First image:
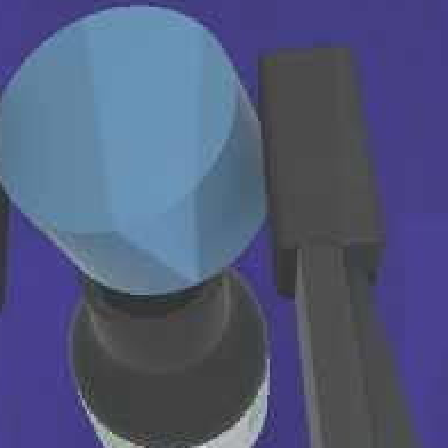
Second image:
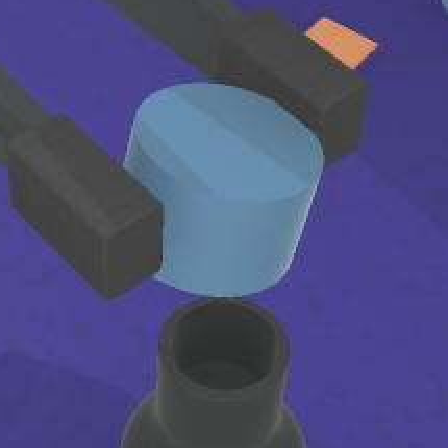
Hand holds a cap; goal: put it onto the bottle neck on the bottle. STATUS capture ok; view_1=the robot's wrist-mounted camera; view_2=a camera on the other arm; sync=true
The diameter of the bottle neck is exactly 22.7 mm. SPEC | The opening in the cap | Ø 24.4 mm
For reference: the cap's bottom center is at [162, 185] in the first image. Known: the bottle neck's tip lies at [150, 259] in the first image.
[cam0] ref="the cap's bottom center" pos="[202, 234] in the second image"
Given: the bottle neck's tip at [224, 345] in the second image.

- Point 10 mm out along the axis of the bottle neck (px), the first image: [144, 229]
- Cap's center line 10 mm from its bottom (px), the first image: [136, 148]
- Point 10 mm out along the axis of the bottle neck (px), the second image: [227, 308]
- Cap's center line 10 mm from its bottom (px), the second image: [216, 184]
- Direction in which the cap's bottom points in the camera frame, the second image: [-0.21, 0.79, 0.57]
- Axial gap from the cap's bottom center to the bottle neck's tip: 29 mm
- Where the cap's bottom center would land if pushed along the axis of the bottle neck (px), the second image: [194, 345]
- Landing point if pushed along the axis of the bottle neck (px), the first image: [177, 276]
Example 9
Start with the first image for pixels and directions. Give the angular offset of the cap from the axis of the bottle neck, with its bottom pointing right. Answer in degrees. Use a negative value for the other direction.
+14
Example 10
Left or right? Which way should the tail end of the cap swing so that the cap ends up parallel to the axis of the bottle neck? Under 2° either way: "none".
Right
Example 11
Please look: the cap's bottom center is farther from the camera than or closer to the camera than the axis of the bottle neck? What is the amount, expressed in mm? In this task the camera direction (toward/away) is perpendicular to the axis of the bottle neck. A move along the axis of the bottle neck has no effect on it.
4 mm closer
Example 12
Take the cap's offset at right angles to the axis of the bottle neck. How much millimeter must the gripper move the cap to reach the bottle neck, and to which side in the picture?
4 mm to the left
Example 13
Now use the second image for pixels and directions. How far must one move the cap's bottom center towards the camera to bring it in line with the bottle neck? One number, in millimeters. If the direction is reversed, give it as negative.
-1
